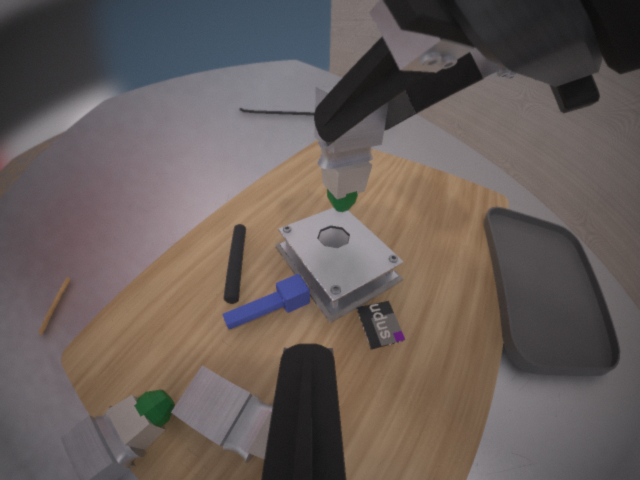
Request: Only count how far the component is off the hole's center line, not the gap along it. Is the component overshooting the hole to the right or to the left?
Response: right
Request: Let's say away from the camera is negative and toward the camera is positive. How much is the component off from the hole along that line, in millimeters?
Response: -3.7 mm
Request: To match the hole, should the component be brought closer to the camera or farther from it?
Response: Closer
